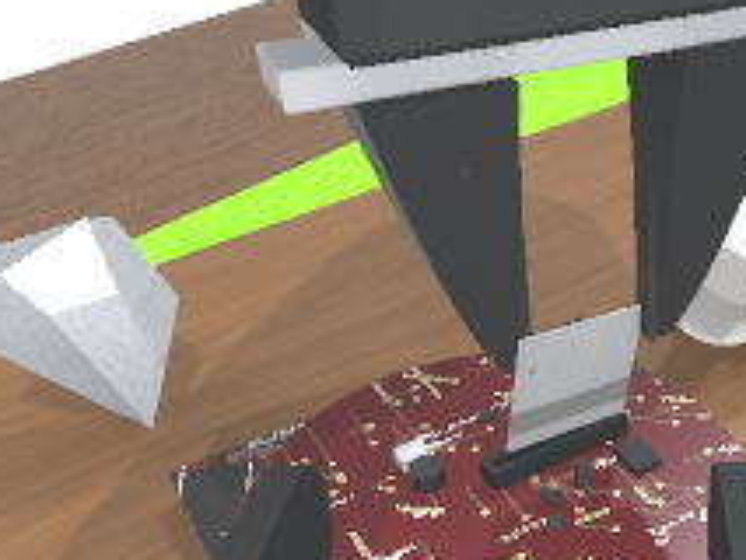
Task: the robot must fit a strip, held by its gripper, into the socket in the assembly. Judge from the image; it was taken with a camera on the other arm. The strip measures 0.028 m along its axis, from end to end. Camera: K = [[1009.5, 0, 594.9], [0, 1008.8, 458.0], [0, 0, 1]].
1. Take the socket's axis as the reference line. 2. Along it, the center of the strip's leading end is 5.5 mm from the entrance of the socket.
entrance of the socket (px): (555, 436)
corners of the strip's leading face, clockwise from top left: (508, 449), (619, 409), (621, 412), (510, 451)
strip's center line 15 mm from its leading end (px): (575, 375)
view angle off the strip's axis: 48.2°
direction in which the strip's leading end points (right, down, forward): [-0.14, 0.72, 0.68]
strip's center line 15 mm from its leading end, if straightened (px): (562, 372)
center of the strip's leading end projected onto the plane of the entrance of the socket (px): (567, 449)
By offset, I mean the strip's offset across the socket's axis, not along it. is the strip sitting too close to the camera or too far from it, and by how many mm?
too close to the camera, 4.6 mm
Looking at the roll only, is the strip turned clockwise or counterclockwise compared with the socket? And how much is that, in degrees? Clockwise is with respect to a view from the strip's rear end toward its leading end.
2.6° counterclockwise
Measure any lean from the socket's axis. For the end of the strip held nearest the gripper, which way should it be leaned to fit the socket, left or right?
left
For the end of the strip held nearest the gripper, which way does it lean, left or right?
right
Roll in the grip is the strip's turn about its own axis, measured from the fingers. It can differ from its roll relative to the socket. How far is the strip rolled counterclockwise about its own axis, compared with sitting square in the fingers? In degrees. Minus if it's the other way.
9.3
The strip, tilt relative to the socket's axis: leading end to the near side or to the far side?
far side
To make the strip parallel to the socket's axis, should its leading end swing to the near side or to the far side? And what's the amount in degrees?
3.4° to the near side
